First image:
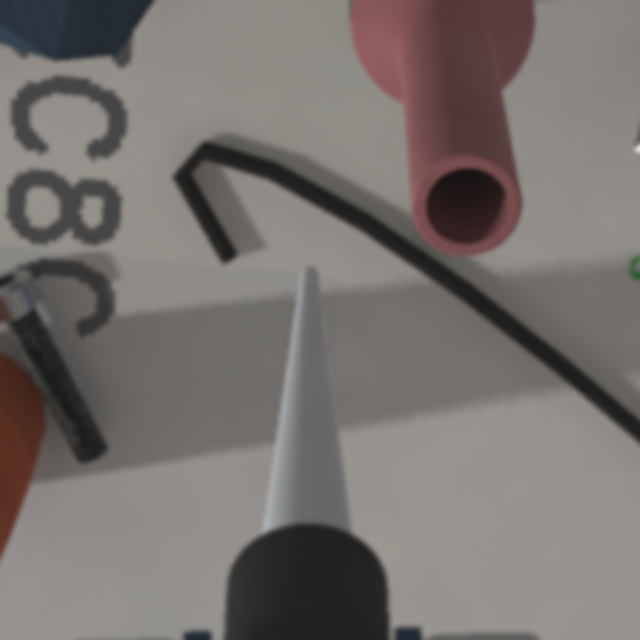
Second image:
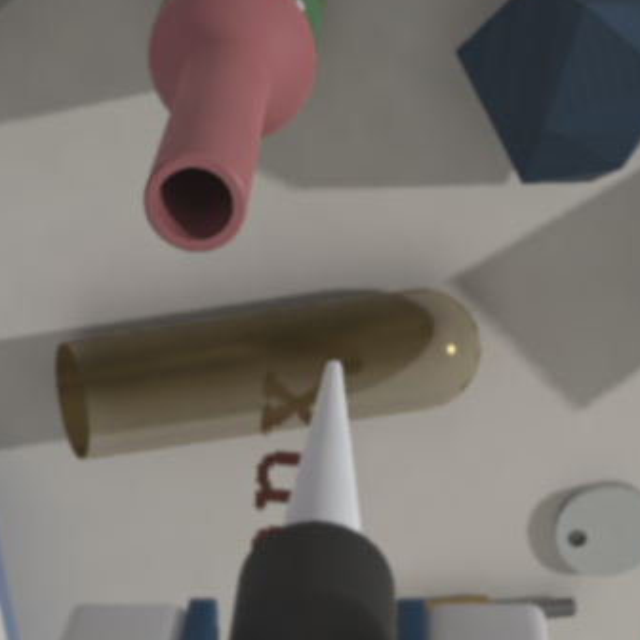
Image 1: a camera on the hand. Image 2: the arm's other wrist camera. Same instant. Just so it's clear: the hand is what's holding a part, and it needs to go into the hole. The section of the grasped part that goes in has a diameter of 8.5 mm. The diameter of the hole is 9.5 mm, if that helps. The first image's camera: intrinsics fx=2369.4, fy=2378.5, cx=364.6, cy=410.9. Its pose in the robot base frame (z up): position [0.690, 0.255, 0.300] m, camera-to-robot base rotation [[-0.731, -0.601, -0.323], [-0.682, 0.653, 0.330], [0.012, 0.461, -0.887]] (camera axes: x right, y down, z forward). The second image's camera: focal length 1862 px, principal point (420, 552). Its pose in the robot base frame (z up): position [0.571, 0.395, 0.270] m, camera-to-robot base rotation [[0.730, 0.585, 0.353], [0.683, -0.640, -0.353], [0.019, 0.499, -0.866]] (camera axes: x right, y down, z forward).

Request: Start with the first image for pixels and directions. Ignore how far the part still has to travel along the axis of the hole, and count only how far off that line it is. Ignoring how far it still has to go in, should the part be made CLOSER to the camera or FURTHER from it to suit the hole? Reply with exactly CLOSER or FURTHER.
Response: FURTHER

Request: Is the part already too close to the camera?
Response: Yes
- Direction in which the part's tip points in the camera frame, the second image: [-0.02, -0.44, 0.90]
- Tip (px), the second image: (333, 367)
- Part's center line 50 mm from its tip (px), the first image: (307, 559)
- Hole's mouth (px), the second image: (195, 204)
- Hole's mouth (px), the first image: (466, 206)
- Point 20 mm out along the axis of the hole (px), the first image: (476, 278)
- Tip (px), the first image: (309, 273)
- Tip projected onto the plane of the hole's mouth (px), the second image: (339, 256)
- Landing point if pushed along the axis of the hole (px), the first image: (312, 150)
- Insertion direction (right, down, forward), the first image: [-0.01, -0.46, 0.89]

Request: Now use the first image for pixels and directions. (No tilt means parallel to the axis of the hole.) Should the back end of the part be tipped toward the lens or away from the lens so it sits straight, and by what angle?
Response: Toward the lens, 4.0°

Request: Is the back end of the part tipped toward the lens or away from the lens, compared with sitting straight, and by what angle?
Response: Away from the lens, 4.0°
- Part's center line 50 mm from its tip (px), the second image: (318, 568)
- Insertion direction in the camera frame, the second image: [-0.02, -0.50, 0.87]

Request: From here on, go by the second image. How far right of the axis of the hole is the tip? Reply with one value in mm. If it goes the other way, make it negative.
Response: 19

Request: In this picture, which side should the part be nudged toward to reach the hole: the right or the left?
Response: It should be nudged toward the left.

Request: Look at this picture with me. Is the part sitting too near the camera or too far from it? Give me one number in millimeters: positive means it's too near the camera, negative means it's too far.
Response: -4 mm

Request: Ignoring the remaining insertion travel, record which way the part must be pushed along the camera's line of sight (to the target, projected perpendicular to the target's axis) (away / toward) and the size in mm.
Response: Toward, 4 mm
